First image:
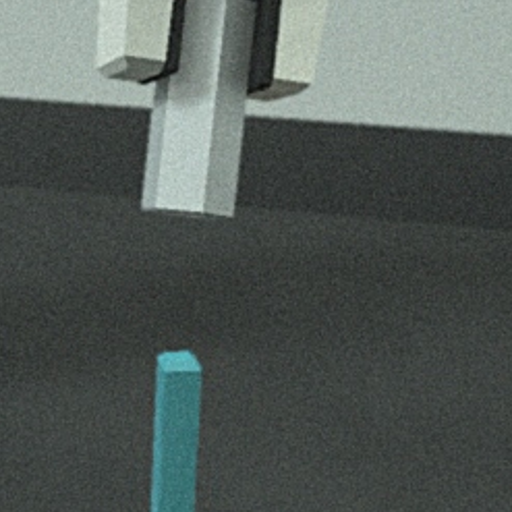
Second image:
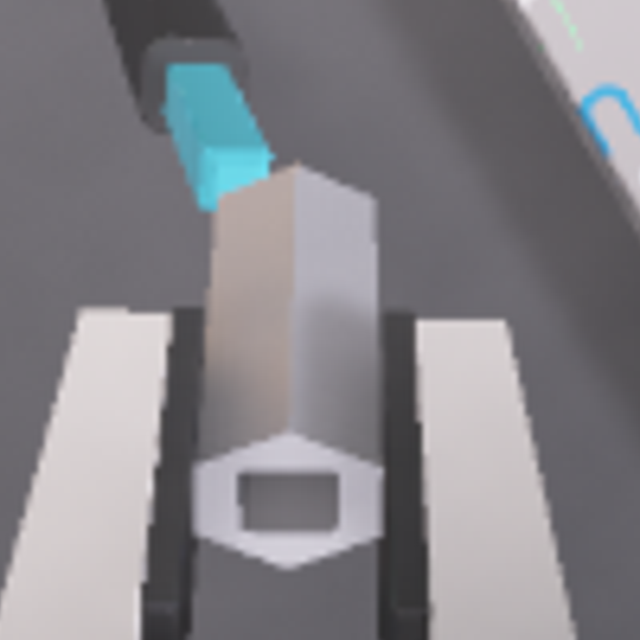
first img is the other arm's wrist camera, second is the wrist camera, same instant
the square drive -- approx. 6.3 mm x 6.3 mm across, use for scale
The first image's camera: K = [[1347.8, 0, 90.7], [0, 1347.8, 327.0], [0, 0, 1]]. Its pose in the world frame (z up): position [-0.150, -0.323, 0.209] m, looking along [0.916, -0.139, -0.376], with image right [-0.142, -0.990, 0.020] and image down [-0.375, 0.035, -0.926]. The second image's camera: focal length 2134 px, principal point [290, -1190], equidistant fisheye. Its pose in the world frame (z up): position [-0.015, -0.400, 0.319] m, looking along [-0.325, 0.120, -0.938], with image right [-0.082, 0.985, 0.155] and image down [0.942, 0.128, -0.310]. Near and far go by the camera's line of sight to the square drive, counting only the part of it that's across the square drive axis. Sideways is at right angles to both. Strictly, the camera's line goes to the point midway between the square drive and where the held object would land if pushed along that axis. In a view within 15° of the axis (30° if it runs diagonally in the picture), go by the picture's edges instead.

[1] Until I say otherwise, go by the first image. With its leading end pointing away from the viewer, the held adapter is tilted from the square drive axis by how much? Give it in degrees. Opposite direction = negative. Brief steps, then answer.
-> If it were straight, the held adapter would be seen about 73° from end-on
It's seen about 93° from end-on
Its back end leans 93 - 73 = 20° away from the viewer, so its leading end points toward the viewer
Answer: -20

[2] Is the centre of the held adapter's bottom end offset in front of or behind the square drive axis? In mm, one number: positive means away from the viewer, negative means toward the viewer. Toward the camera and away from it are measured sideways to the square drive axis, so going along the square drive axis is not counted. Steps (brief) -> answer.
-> The first image: leading end at [186, 214], square drive at [179, 356]
The second image: leading end at [295, 229], square drive at [236, 184]
Let g be the gap along the axis, d the offset away from the first image's camera, and s the offset to the right in the first image
s ≈ 0.0 mm
In the first image it looks 22.0 mm out along the axis: 0.92 g + 0.39 d = 22.0
In the second image it looks 2.9 mm across the axis (right is positive): -0.62 d - 0.78 s = 2.9
Solving: g = 25.9 mm, d = -4.7 mm
Answer: -4.7

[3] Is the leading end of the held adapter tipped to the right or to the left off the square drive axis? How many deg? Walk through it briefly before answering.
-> Leading end at [186, 214]
30 mm back along its center line: [208, 21]
If it were straight, that would be at [196, 19]
The difference has a component of 12.3 px to the right
At about 6.66 px/mm, that's 12.3 / 6.66 = 1.8 mm
Its back end leans asin(1.8 / 30) = 3° that way, so its leading end points to the left
Answer: left, 3°
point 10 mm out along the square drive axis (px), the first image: [182, 300]
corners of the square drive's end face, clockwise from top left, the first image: [161, 350], [191, 349], [198, 362], [167, 363]
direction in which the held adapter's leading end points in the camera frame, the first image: [-0.11, 0.99, 0.04]
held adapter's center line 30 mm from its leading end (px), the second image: [289, 472]
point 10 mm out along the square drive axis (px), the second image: [251, 217]
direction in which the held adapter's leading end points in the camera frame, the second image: [0.02, 0.00, 1.00]
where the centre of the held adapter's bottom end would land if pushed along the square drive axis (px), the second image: [251, 140]
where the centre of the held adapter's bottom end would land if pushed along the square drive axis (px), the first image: [179, 367]
